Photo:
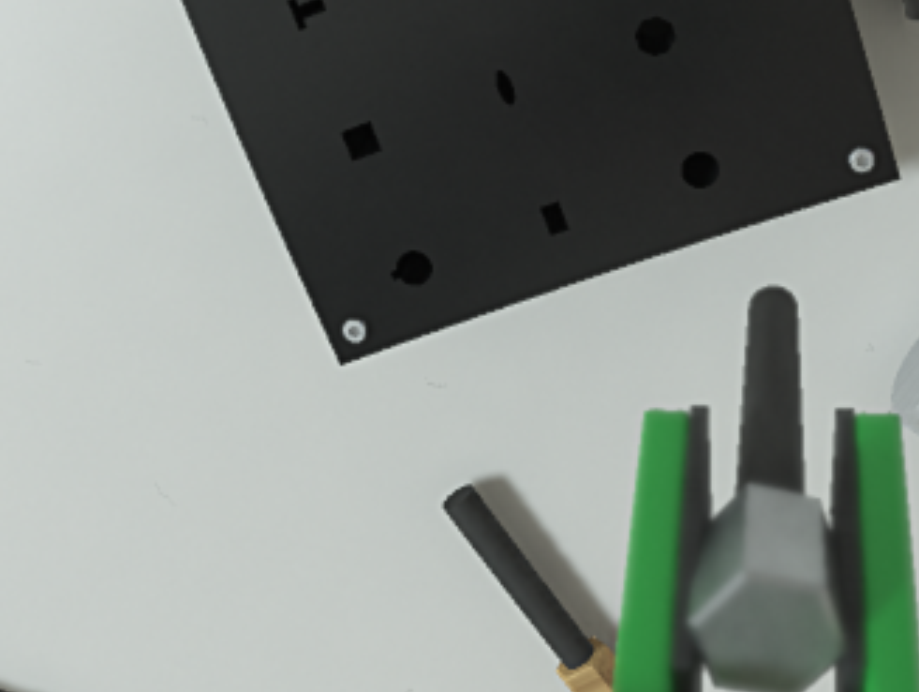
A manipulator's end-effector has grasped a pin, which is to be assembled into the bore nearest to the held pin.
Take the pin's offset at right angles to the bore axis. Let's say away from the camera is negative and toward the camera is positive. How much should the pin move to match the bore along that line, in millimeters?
-2.3 mm
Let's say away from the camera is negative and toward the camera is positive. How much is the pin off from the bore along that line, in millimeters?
+2.3 mm
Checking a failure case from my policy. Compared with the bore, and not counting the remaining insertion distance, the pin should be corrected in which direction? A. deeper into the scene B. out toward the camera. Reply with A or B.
A
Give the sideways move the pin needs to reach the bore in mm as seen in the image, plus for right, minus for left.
-5.6 mm
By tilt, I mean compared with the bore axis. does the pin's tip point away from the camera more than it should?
yes
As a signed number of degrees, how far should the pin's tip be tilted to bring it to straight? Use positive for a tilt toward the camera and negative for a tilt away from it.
+5°
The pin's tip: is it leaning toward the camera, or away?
away
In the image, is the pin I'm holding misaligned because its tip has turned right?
Yes
